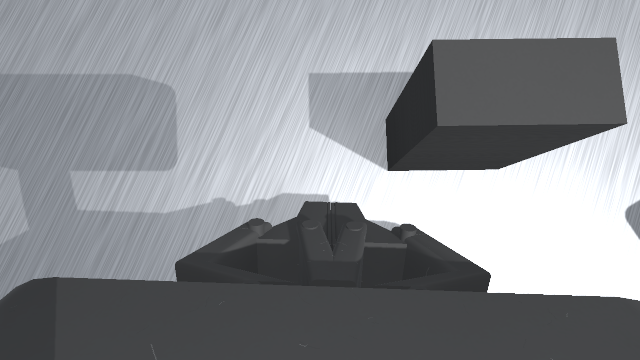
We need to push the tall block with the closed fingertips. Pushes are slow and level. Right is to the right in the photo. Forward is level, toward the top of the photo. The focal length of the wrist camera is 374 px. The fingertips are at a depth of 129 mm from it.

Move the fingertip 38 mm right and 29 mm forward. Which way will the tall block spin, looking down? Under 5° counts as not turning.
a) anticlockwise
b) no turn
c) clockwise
c

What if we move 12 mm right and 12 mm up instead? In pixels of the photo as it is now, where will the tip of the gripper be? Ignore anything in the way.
(368, 228)

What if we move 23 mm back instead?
(329, 297)

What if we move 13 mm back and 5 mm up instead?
(330, 268)

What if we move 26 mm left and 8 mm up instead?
(250, 228)

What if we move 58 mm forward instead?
(328, 70)
